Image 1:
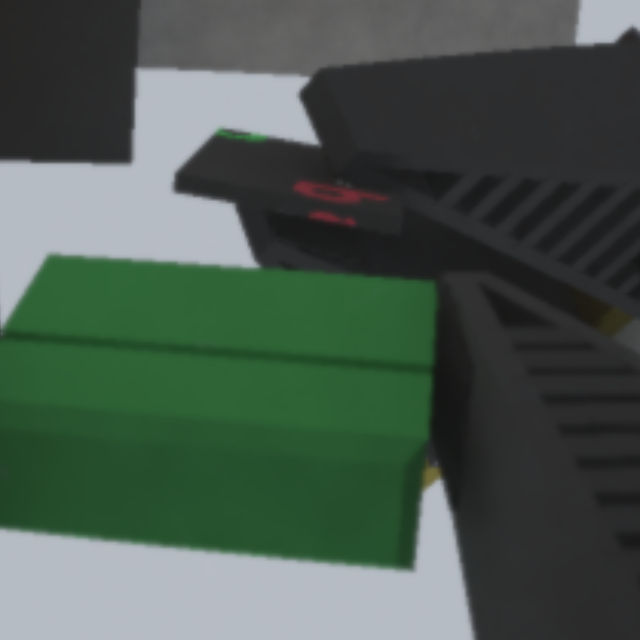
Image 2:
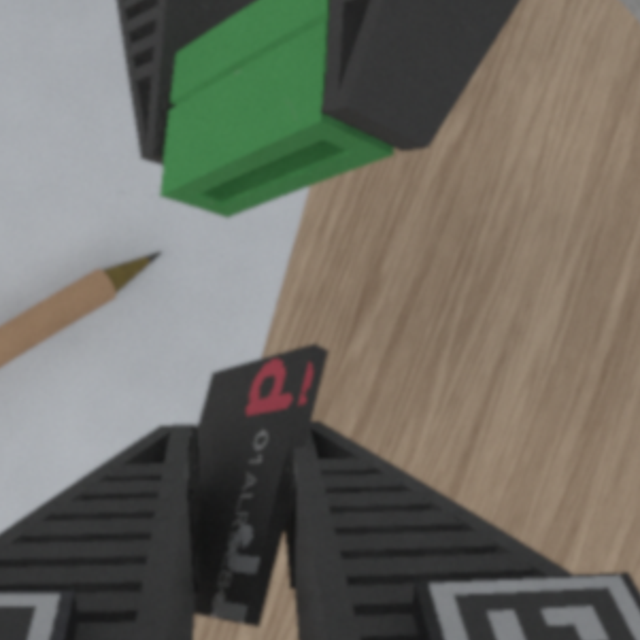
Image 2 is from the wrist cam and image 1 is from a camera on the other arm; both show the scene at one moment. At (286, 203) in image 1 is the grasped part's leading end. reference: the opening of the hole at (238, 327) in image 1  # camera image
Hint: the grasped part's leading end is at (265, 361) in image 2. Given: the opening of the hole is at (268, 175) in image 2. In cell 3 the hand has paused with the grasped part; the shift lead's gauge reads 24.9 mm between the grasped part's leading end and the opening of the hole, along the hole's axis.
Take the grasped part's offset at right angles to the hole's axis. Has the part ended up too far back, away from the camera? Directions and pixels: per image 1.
No
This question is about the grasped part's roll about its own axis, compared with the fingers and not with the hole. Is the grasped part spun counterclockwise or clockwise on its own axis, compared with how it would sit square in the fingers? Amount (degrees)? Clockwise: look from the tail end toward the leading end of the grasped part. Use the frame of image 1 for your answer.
clockwise, 31.3°
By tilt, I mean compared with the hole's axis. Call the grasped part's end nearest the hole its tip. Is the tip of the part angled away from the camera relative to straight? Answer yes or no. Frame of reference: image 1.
no
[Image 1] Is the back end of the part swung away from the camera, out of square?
Yes
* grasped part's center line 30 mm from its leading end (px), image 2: (203, 598)
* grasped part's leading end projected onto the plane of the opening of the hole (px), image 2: (279, 175)
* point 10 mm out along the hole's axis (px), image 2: (262, 247)
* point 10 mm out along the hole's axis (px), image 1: (255, 276)
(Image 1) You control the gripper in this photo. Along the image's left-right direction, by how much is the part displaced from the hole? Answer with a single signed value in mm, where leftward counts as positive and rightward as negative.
-0.8 mm
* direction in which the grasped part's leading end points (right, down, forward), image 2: [0.25, -0.96, 0.14]
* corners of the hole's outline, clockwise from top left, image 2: (198, 196), (323, 141), (348, 153), (221, 204)
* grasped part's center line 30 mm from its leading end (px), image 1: (309, 154)
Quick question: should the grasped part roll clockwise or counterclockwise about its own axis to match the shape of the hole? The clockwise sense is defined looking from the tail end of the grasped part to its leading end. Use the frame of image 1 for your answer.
clockwise
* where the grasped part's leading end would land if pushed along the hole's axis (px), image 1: (251, 318)
